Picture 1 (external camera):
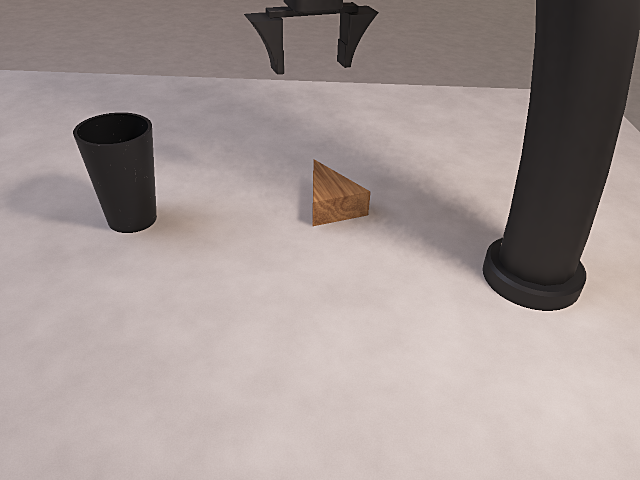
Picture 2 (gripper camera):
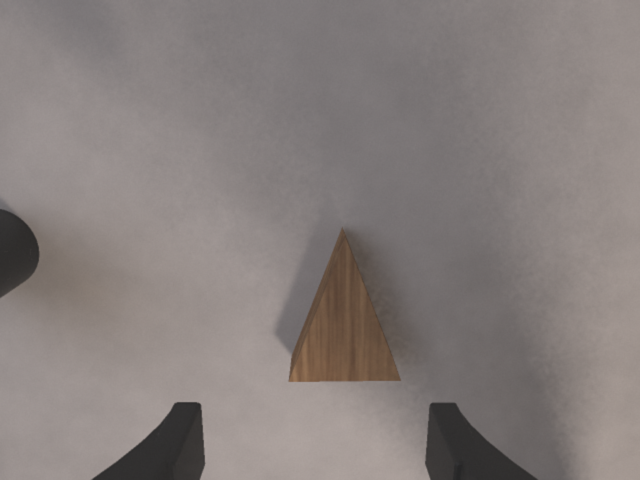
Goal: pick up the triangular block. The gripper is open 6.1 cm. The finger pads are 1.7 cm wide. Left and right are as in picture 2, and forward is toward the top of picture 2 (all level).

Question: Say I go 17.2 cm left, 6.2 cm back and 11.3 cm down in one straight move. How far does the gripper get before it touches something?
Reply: All the way
